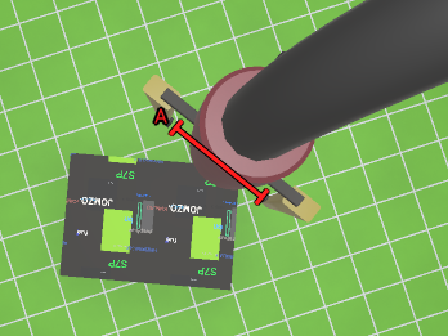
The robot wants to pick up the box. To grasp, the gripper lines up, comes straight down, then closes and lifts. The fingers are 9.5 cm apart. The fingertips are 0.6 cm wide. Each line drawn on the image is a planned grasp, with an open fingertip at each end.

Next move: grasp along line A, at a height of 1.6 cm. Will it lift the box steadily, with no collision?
No
